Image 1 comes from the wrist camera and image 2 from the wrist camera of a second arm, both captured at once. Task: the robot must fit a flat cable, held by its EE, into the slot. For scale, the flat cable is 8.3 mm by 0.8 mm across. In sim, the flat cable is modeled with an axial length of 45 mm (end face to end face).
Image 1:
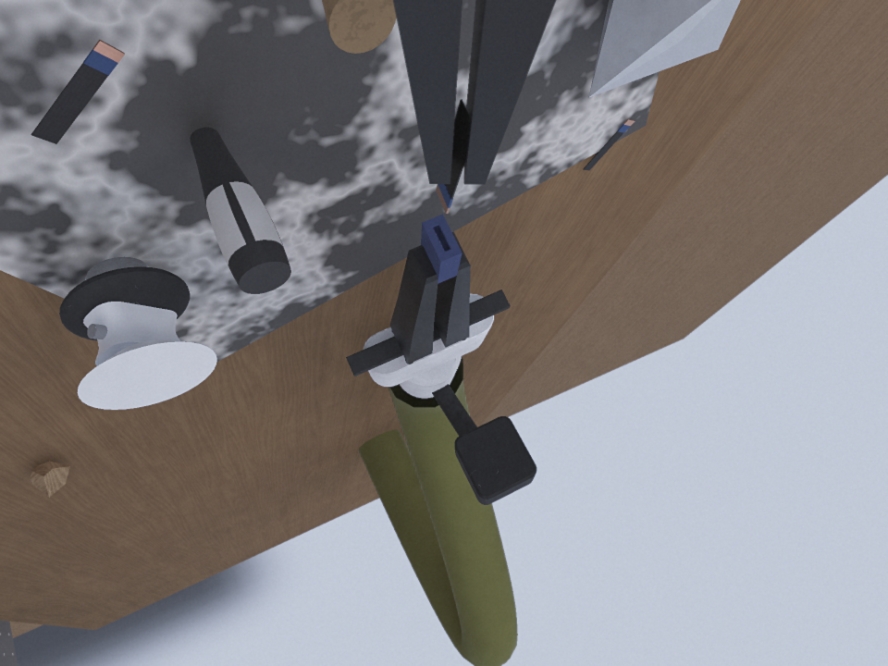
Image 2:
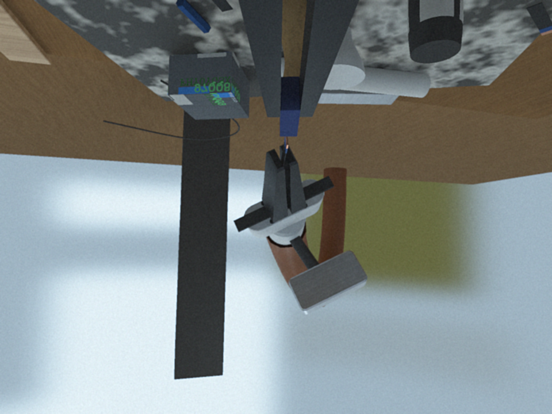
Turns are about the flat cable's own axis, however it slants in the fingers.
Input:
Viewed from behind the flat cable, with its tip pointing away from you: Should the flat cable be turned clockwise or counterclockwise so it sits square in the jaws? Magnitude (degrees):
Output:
Clockwise, 22°
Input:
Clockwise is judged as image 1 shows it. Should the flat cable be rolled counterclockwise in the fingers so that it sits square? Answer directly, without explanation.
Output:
No
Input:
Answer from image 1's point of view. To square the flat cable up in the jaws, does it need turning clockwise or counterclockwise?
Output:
Clockwise
